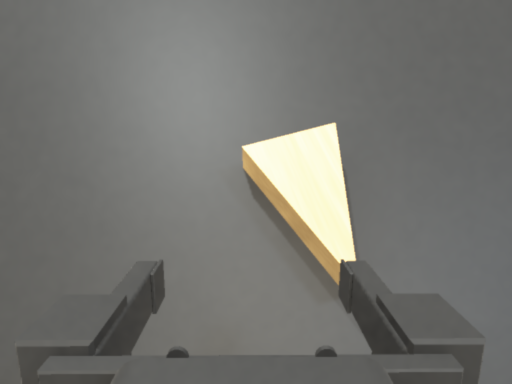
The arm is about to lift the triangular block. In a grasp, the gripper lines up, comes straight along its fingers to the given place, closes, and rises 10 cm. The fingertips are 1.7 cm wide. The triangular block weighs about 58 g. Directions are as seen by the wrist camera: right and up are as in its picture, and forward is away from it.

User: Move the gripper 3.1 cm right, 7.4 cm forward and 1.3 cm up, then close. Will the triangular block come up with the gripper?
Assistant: Yes
